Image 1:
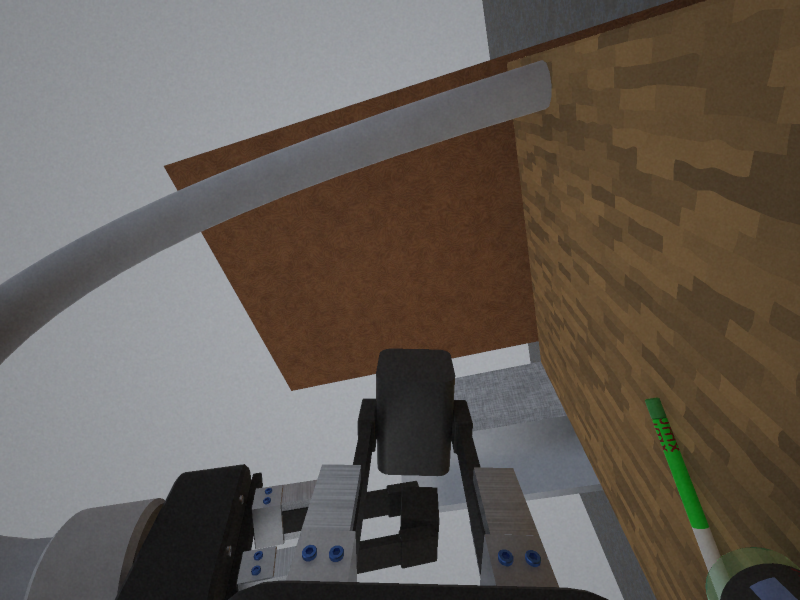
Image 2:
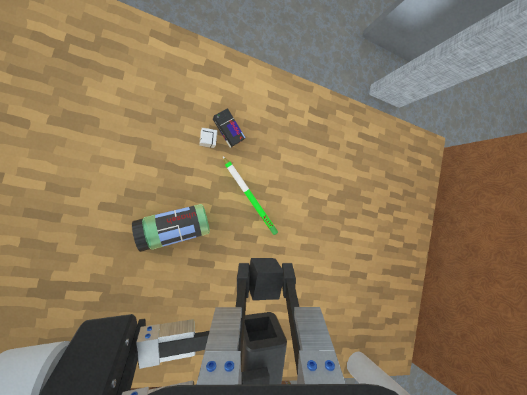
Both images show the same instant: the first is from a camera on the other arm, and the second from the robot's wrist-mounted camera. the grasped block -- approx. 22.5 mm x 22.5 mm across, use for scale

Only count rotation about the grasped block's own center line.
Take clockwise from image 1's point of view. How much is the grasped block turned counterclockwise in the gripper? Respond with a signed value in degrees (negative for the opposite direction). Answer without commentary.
-16

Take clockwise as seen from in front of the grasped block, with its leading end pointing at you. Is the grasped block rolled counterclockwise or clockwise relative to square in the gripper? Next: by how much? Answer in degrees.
16° clockwise
